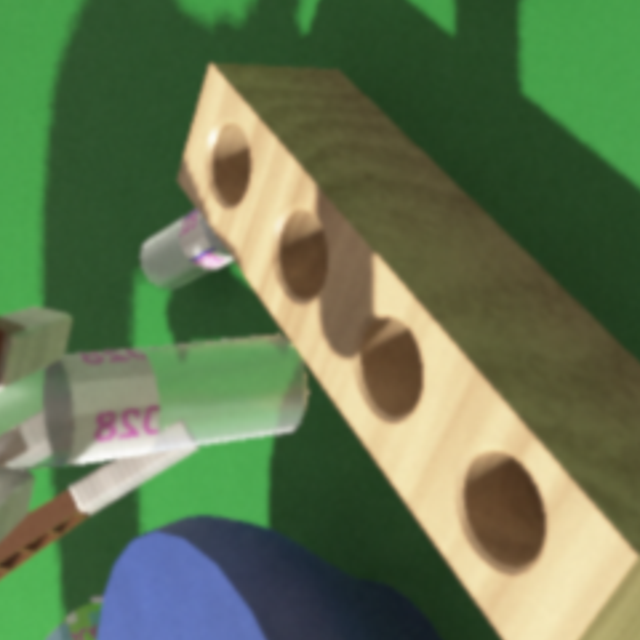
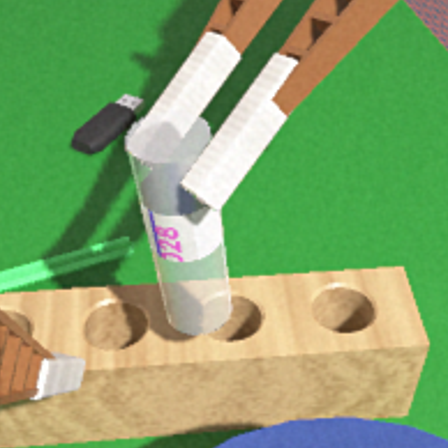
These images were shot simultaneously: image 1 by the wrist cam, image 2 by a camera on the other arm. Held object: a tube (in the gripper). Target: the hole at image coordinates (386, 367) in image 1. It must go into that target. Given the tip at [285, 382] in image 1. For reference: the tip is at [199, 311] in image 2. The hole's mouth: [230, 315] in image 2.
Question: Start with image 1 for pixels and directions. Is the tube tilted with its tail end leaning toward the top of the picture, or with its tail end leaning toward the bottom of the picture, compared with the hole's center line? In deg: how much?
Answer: 2 deg up

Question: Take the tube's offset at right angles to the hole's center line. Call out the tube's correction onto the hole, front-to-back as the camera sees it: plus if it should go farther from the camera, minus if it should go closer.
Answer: -15.3 mm

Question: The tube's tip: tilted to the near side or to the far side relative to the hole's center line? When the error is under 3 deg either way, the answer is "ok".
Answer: Near side

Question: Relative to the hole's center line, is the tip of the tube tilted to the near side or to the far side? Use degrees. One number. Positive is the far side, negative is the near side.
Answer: -4
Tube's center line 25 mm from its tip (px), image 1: [175, 396]
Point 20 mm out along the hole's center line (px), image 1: [307, 379]
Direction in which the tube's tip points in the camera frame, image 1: [0.87, -0.03, 0.50]
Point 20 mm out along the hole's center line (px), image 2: [229, 272]
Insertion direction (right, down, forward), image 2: [0.00, 0.63, 0.78]
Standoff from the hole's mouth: 15.2 mm
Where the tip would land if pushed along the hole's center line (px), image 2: [201, 343]
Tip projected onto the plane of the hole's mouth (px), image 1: [344, 373]
